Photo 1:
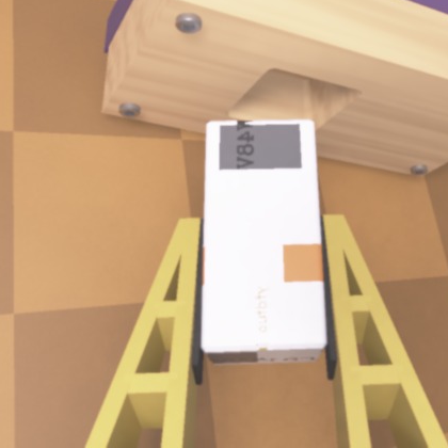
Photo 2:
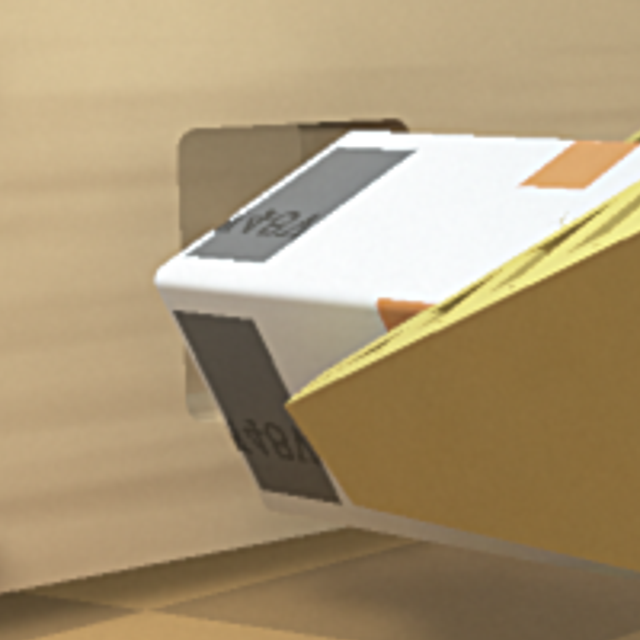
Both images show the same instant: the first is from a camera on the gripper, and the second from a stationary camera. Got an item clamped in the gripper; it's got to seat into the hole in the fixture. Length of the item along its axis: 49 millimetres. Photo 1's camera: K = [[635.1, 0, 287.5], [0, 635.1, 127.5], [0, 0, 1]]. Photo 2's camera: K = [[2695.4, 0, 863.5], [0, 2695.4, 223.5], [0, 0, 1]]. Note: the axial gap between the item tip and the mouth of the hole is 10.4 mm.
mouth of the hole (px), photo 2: [302, 266]
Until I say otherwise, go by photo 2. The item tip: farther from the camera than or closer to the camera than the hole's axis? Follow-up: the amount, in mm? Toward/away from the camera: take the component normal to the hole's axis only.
6.6 mm closer
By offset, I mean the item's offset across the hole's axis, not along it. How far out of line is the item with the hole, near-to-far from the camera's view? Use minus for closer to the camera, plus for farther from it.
-6.6 mm
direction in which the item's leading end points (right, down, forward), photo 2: [-0.76, -0.05, 0.65]
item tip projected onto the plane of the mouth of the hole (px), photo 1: [260, 104]
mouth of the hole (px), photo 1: [292, 103]
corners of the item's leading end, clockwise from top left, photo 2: [156, 278], [349, 140], [446, 356], [268, 502]
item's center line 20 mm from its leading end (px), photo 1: [262, 220]
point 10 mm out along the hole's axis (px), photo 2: [372, 271]
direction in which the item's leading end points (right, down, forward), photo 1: [-0.03, -0.90, 0.44]
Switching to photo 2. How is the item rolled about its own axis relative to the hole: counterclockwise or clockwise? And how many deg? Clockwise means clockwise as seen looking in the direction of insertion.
27 degrees counterclockwise
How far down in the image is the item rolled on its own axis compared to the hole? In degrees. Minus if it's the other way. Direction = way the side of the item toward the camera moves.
+27
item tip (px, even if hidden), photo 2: [309, 319]
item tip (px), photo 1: [260, 141]
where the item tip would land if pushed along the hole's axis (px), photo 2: [237, 312]
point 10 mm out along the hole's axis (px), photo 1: [294, 139]
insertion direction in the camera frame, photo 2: [-0.75, -0.04, 0.66]
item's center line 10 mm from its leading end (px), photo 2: [383, 327]
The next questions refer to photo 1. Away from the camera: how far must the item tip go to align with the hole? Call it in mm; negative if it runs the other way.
+0.5
